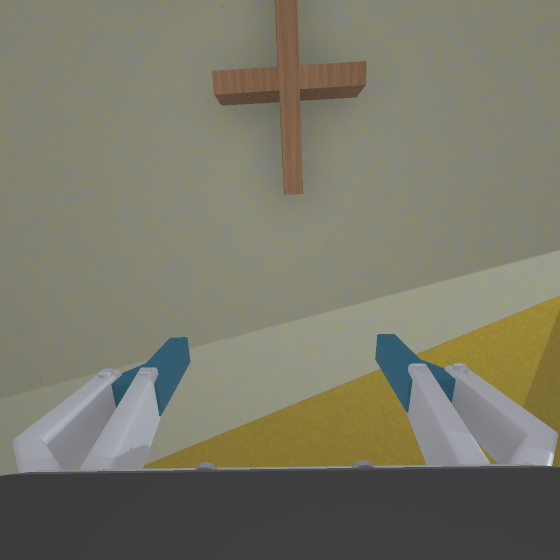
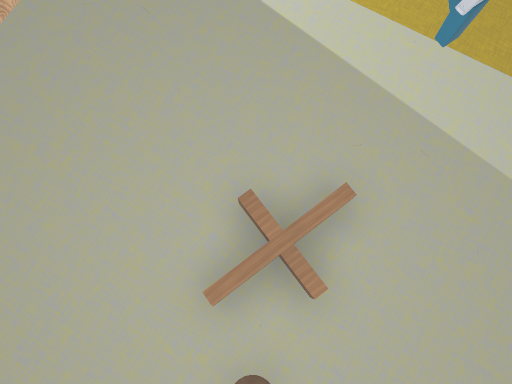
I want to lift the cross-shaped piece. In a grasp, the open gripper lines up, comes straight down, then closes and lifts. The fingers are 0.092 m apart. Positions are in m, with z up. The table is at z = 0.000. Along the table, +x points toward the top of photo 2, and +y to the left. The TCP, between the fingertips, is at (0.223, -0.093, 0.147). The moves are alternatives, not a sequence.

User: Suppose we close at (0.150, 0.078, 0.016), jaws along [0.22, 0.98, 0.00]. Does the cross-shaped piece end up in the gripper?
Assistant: No

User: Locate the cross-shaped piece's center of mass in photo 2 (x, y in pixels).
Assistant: (280, 243)

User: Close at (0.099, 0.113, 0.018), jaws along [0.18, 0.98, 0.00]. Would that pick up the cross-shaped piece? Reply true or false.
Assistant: false

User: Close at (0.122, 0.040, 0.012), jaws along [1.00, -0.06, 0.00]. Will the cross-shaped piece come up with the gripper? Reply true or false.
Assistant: true
